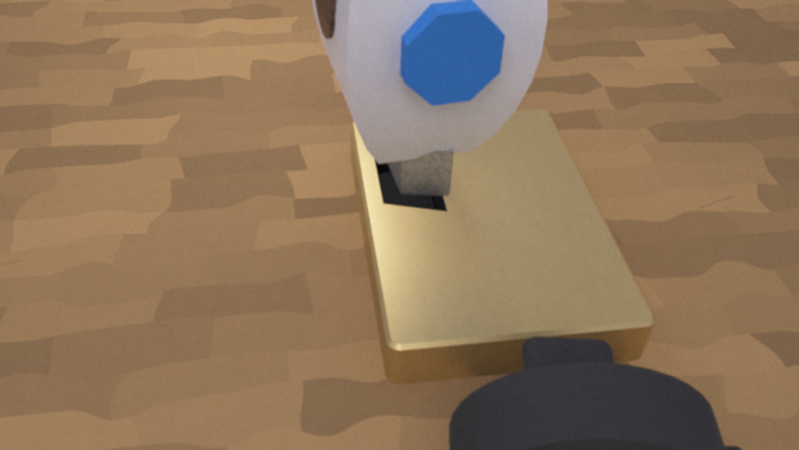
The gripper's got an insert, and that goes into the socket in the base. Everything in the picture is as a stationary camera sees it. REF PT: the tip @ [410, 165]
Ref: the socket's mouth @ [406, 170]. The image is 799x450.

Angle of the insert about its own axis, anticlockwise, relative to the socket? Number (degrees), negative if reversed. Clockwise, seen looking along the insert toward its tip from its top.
+7

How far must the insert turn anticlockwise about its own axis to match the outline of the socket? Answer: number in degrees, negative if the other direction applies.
-7

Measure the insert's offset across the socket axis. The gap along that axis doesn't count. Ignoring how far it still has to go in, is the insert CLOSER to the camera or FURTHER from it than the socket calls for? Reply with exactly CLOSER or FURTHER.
FURTHER
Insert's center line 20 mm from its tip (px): [413, 106]
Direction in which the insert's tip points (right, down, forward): [-0.03, 0.75, 0.67]
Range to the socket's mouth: 21.4 cm
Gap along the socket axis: 1.1 mm
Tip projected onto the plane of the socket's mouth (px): [410, 168]
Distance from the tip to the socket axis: 1.4 mm
